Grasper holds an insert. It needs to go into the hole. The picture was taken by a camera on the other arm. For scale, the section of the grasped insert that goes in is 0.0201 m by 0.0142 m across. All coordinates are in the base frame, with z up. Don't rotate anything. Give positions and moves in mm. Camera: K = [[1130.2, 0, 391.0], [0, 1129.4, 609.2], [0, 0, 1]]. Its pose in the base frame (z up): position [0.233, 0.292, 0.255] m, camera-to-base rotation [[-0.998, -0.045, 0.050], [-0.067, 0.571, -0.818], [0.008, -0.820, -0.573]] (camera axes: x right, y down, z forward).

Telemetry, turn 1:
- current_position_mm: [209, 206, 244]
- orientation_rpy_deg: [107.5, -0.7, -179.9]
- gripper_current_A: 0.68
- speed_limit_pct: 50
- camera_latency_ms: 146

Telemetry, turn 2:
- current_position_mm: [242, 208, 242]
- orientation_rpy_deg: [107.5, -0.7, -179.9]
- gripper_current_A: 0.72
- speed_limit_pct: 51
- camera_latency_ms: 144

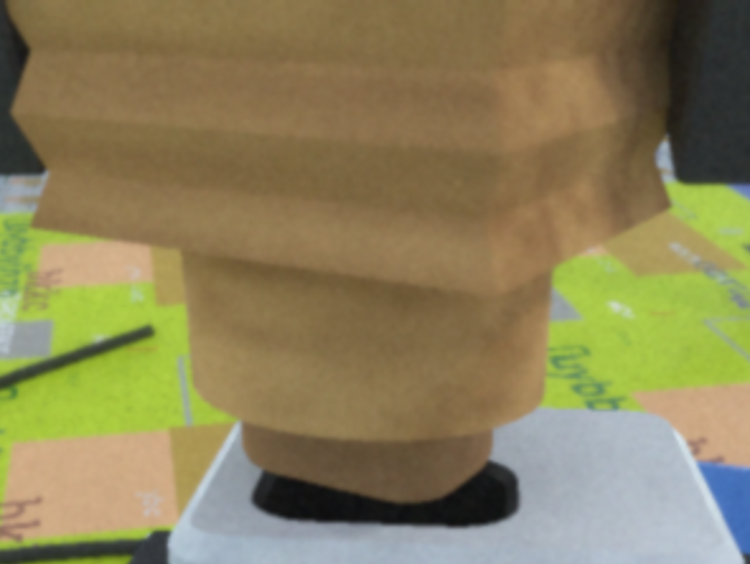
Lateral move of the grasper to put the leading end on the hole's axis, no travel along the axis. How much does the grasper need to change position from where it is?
[-2, 0, 0]
